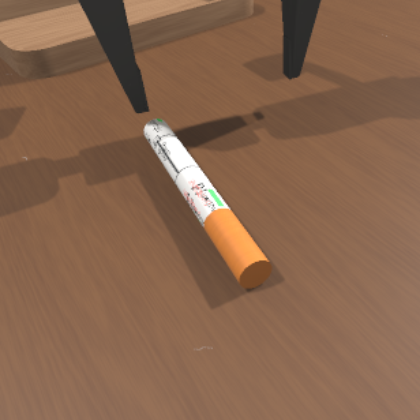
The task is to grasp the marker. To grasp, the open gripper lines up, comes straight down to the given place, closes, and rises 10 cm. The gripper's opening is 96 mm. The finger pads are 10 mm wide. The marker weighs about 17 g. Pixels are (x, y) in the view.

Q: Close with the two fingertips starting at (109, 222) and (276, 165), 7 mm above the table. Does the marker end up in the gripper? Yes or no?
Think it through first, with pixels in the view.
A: Way in: clear.
The fingers overlap it by 9 mm from their tips.
Width at the pads: 15 mm
Once gripped, the pads press on it head-on.
Weight: about 17 g
Center of mass: (196, 189), 1 mm horizontally from the middle of where it's gripped
The pads can hold that.
Answer: Yes
